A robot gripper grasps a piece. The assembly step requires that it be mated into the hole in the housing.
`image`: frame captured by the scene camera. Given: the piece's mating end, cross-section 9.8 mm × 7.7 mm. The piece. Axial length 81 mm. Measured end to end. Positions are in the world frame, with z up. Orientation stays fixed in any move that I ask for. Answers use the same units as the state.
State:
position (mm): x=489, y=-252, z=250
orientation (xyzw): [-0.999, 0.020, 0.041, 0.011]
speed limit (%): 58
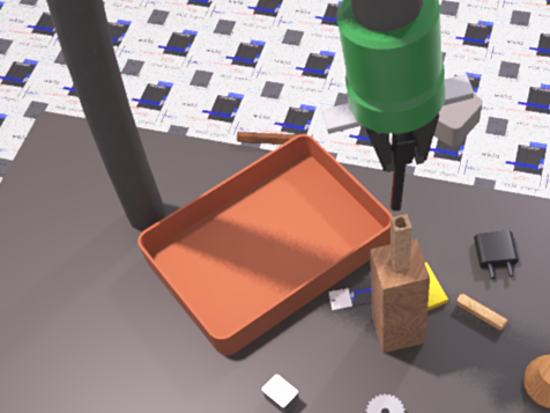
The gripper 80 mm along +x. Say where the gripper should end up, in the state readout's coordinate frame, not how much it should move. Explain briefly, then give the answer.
Now at x=489, y=-252, z=250
Move by x=80, y=0, z=0
x: 489 + 80 = 569
y: -252 + 0 = -252
z: 250 + 0 = 250
So: x=569, y=-252, z=250

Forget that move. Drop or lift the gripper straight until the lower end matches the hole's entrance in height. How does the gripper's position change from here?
x=0, y=0, z=-15
